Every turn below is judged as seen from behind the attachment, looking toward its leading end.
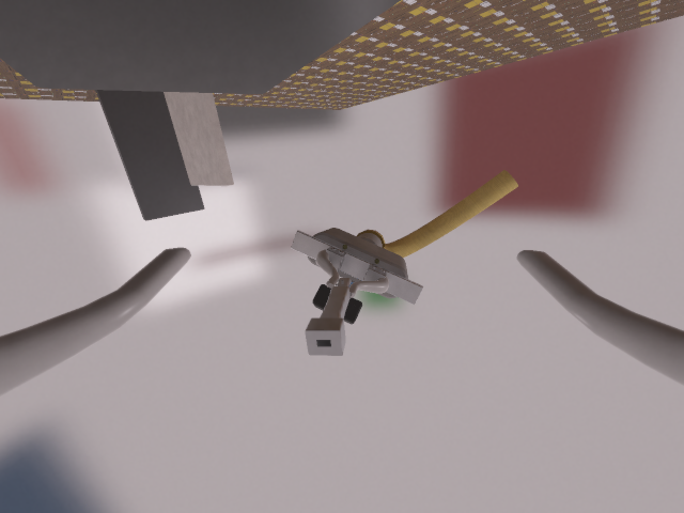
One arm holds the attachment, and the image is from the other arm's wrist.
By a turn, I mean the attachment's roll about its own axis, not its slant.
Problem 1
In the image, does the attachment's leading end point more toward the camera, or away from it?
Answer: Toward

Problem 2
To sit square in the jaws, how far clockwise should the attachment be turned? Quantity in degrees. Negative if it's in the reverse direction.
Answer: -26
